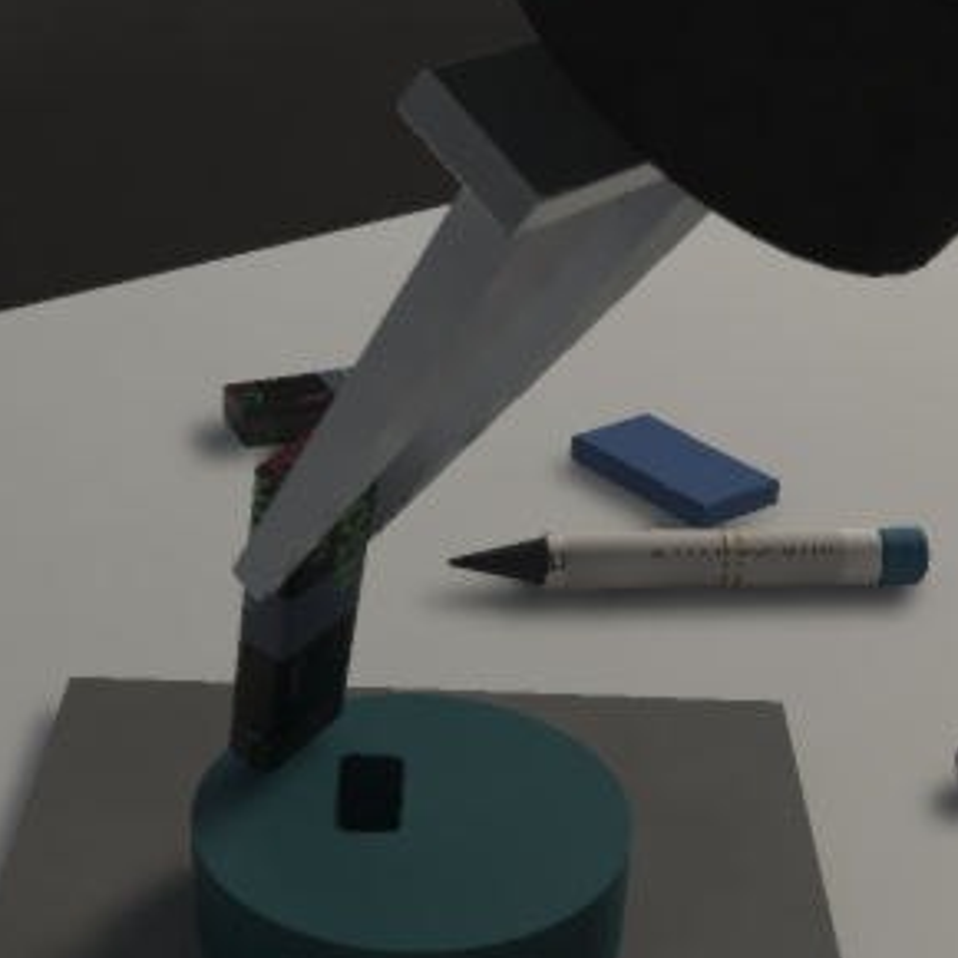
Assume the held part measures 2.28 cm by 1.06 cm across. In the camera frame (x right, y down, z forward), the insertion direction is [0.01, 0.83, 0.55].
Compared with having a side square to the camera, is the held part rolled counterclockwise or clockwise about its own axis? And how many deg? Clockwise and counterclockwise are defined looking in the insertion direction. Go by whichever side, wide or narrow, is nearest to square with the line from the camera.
33° clockwise
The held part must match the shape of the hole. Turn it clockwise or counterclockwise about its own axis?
counterclockwise
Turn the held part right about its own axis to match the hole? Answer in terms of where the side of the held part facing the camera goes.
yes
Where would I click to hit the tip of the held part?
(286, 728)
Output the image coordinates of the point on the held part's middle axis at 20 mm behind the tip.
(296, 646)
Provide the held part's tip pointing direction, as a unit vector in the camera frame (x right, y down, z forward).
[-0.10, 0.71, 0.70]
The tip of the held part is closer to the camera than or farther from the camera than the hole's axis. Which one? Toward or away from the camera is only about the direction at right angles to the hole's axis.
farther
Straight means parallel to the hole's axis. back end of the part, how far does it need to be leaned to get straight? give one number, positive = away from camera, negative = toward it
+11°
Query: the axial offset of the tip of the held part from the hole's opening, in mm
4.3
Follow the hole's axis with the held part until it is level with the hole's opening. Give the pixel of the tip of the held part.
(286, 748)
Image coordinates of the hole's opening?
(369, 792)
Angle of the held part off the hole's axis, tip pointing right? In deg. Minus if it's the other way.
-6
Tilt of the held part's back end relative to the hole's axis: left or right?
right
